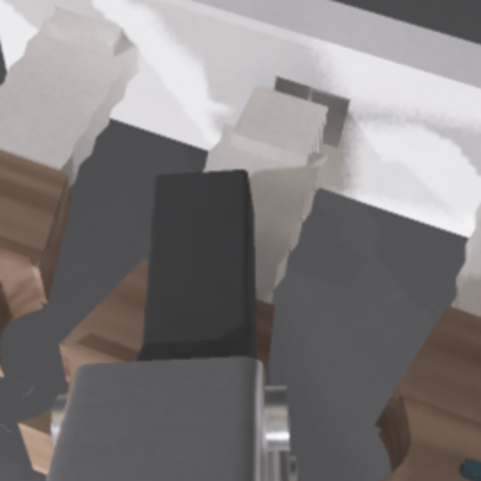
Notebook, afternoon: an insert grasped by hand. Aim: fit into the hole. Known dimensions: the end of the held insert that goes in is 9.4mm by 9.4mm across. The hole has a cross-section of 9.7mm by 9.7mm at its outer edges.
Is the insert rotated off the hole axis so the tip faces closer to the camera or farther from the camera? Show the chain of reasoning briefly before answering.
If it were straight, the insert would be seen about 51° from end-on
It's seen about 47° from end-on
Its rear end leans 51 - 47 = 4° closer to the camera, so its tip points farther from the camera
Answer: Farther
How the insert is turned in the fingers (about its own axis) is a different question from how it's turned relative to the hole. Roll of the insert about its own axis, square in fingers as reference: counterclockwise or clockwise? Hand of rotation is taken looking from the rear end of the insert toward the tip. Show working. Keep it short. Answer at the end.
Across its tip, its midline runs from [255, 110] to [321, 131]
Square in the fingers, that would run from [255, 114] to [322, 128]
So it's rolled about 8° clockwise
Answer: Clockwise
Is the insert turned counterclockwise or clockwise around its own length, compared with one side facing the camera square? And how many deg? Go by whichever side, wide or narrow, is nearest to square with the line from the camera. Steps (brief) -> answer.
Across its tip, its midline runs from [255, 110] to [321, 131]
Square to the camera, that would run from [256, 106] to [320, 135]
So it's rolled about 11° counterclockwise
Answer: 11° counterclockwise
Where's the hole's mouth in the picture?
[307, 113]
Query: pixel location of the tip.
[288, 121]
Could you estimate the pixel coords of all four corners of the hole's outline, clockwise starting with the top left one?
[276, 75], [350, 99], [337, 148], [268, 125]
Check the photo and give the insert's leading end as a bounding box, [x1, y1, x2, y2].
[252, 85, 327, 155]
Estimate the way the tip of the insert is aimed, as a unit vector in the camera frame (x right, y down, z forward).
[0.36, -0.76, 0.54]
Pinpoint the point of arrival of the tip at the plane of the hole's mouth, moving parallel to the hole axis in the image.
[295, 104]
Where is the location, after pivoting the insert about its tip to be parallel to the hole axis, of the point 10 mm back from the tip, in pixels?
[261, 180]
